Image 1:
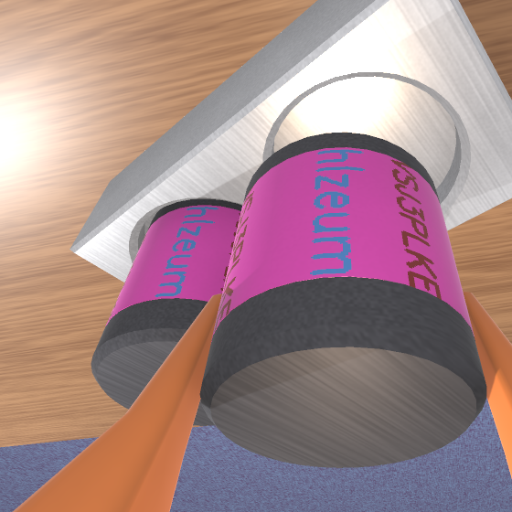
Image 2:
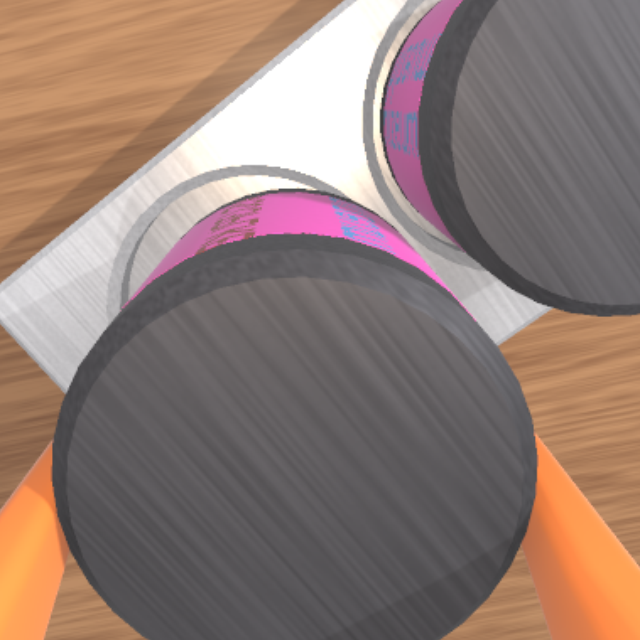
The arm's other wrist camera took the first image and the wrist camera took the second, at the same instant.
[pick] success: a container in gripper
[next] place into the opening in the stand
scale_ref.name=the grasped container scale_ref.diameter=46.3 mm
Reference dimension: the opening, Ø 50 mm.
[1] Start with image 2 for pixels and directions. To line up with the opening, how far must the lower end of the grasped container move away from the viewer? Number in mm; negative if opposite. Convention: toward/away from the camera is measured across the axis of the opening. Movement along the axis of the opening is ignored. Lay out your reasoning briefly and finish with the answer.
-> Image 2: leading end at (292, 330), opening at (255, 316)
Image 1: leading end at (341, 212), opening at (366, 173)
Let g be the gap along the axis, d the offset away from image 2's camera, and s the offset to the right in image 2
s ≈ 6.5 mm
In image 2 it looks 1.4 mm out along the axis: 0.29 g + 0.95 d - 0.08 s = 1.4
In image 1 it looks 9.0 mm out along the axis: 0.58 g - 0.8 d - 0.15 s = 9.0
Solving: g = 14.1 mm, d = -2.3 mm
Answer: 2.3

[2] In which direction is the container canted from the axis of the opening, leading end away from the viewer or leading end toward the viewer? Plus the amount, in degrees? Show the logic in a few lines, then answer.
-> Leading end at (292, 330)
50 mm back along its center line: (294, 488)
If it were straight, that would be at (294, 488)
The difference has a component of 0.0 px away from the viewer
At about 9.33 px/mm, that's 0.0 / 9.33 = 0.0 mm
Its rear end leans asin(0.0 / 50) = 0° that way
Answer: 0°

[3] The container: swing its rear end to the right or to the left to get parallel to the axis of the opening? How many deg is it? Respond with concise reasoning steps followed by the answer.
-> Leading end at (292, 330)
50 mm back along its center line: (294, 488)
If it were straight, that would be at (294, 488)
The difference has a component of 0.0 px to the left
At about 10.49 px/mm, that's 0.0 / 10.49 = 0.0 mm
Its rear end leans asin(0.0 / 50) = 0° that way
Answer: 0°

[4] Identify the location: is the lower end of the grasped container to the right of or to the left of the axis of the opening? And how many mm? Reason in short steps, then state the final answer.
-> Leading end at (292, 330), opening at (255, 316)
Gap along the axis ≈ 14.2 mm
Pushed straight in, it lands at (292, 307)
Its miss has a component of 35.8 px to the right
Scale that way ≈ 5.53 px/mm
Offset = 35.8 / 5.53 = 6.5 mm
Answer: right, 6.5 mm
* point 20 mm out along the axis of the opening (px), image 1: (370, 223)
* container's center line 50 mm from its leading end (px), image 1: (343, 409)
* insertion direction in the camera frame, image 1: [-0.01, -0.71, 0.71]
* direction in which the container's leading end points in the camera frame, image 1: [-0.01, -0.71, 0.71]
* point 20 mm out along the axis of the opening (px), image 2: (250, 352)
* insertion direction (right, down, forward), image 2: [0.00, -0.29, 0.96]
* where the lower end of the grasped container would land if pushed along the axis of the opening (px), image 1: (340, 178)
